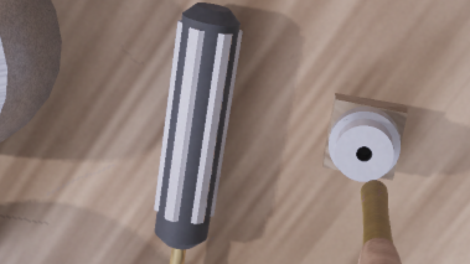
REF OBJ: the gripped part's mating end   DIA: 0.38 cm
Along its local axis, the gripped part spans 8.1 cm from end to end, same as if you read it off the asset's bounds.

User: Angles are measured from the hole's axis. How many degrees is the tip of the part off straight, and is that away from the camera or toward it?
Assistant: 2°, away from the camera
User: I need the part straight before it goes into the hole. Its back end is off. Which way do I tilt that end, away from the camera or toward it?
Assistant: Away from the camera.
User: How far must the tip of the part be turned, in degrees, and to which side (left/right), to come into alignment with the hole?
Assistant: 2 degrees, right
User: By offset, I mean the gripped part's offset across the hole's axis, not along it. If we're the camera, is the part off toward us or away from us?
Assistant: away from us
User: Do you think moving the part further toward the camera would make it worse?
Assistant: No
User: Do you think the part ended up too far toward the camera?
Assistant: No
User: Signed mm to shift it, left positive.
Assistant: 2.7 mm
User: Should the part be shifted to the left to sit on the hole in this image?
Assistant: Yes
